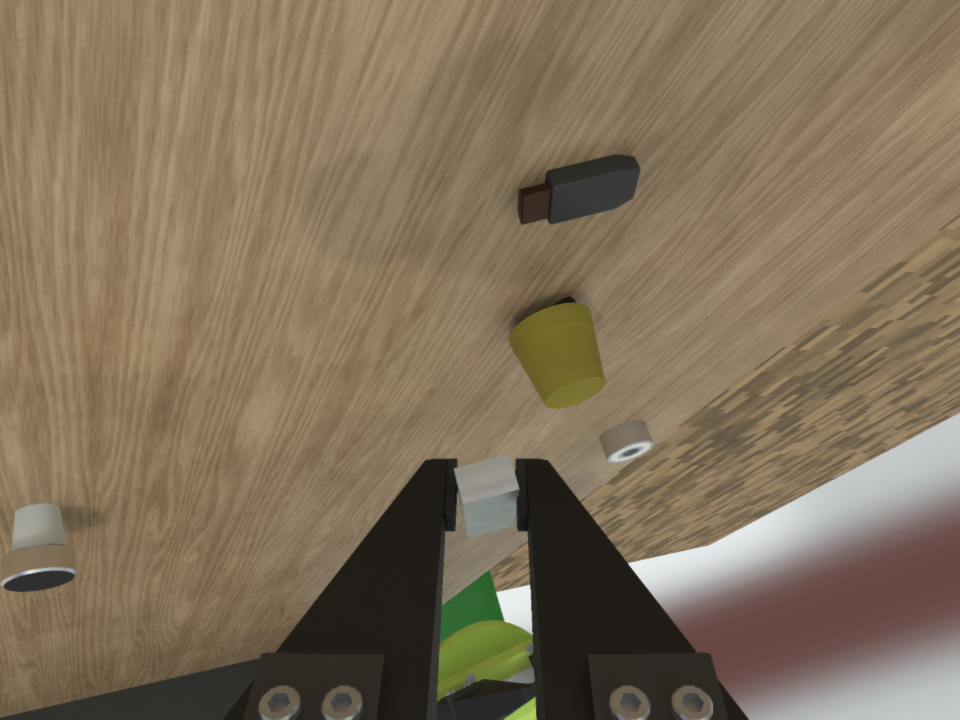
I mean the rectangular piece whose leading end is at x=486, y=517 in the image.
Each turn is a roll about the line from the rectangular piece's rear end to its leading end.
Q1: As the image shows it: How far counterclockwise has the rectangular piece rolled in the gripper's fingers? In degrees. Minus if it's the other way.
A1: 15

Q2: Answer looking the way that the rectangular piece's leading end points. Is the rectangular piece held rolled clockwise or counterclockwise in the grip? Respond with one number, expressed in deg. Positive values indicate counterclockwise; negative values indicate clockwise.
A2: 15
